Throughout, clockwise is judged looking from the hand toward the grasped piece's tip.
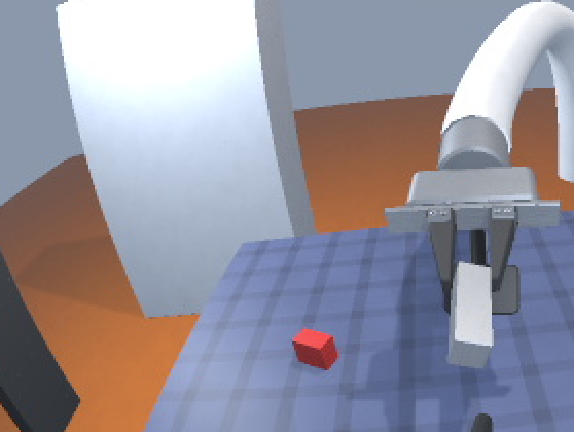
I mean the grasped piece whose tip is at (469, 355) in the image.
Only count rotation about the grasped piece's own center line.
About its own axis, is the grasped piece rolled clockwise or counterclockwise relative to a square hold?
counterclockwise
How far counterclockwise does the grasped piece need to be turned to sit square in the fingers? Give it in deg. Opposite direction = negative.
-17
